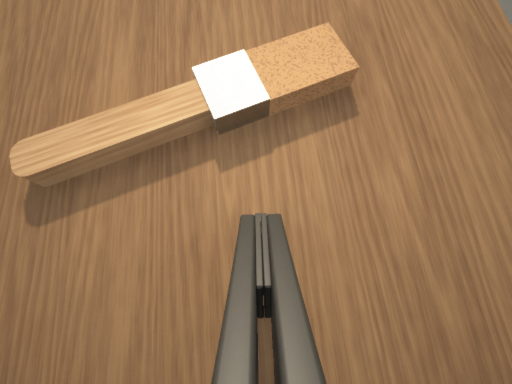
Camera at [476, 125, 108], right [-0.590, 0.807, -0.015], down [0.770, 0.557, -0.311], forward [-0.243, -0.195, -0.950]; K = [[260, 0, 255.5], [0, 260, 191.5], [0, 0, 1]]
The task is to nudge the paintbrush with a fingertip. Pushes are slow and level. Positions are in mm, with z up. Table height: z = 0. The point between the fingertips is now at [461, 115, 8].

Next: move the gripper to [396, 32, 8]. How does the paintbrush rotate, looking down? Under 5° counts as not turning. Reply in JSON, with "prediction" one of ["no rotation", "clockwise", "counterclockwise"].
{"prediction": "counterclockwise"}

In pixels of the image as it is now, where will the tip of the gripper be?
[204, 31]

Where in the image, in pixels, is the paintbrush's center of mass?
[207, 101]
